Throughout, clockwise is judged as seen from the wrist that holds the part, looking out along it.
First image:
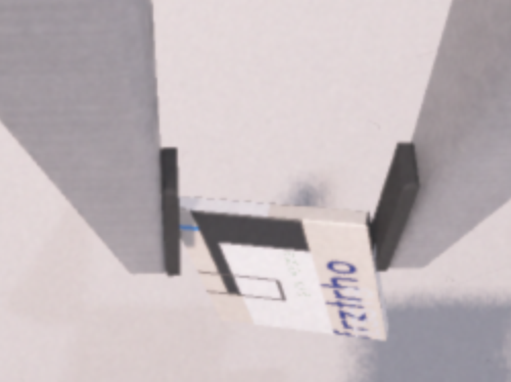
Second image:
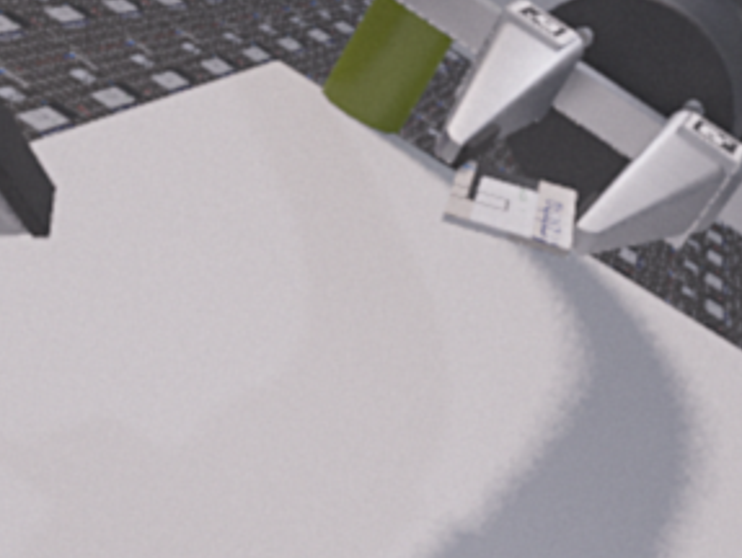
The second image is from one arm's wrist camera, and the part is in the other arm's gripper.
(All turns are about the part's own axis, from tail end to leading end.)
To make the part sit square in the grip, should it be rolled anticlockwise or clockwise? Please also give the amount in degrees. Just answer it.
anticlockwise, 15°

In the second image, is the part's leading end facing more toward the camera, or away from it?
toward
